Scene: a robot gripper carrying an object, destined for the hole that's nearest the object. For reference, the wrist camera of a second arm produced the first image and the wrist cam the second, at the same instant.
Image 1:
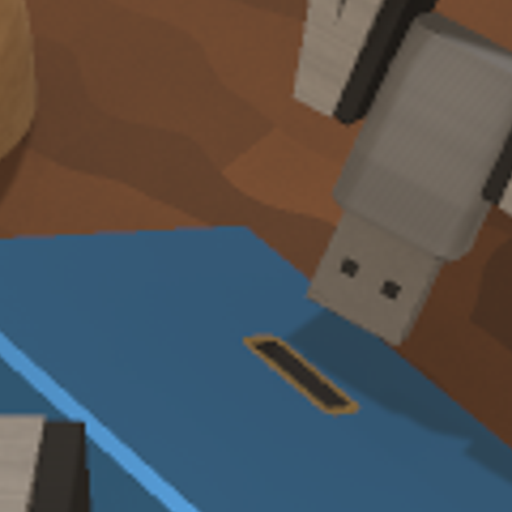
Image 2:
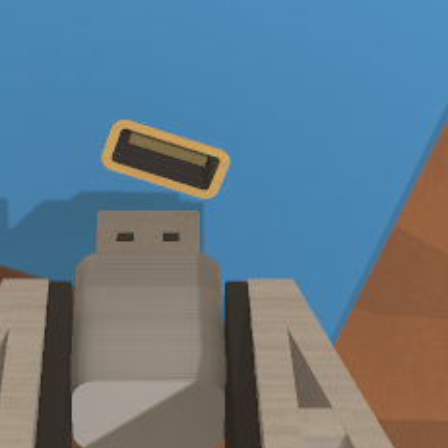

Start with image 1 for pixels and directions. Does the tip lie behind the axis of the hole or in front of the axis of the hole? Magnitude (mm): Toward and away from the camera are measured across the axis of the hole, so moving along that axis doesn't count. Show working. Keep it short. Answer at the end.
Image 1: tip at (355, 318), hole at (301, 374)
Image 2: tip at (148, 225), hole at (165, 159)
Let g be the gap along the axis, d the offset away from image 1's camera, and s the offset to the right in image 1
s ≈ 2.3 mm
In image 1 it looks 8.6 mm out along the axis: 0.92 g + 0.39 d = 8.6
In image 2 it looks 8.0 mm out along the axis: 0.51 g + 0.83 d + 0.22 s = 8.0
Solving: g = 7.5 mm, d = 4.4 mm
Final answer: Behind, 4.4 mm

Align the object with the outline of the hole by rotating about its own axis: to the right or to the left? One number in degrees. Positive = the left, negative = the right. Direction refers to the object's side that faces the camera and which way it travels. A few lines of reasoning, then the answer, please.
Across its tip, its midline runs from (310, 292) to (401, 343)
Matched to the hole, that would run from (317, 290) to (394, 345)
So it's rolled about 18° to the right
Final answer: +18

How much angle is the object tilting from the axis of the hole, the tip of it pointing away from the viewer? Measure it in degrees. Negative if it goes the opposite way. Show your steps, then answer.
If it were straight, the object would be seen about 69° from end-on
It's seen about 71° from end-on
Its tail end leans 71 - 69 = 2° away from the viewer, so its tip points toward the viewer
Final answer: -2

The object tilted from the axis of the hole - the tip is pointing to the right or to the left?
Right

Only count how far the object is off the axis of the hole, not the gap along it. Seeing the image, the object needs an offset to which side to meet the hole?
The left

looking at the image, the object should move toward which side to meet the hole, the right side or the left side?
the left side
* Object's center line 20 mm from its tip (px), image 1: (428, 163)
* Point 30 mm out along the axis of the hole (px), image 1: (425, 152)
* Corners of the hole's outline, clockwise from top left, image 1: (250, 343), (275, 340), (352, 405), (327, 409)
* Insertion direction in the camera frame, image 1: [-0.46, 0.80, 0.39]
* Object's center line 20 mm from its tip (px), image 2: (148, 329)
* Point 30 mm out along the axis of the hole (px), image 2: (147, 304)
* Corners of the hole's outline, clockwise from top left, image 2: (122, 126), (221, 158), (207, 191), (110, 160)
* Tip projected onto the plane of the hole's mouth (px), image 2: (152, 191)
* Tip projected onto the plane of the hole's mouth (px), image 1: (325, 371)
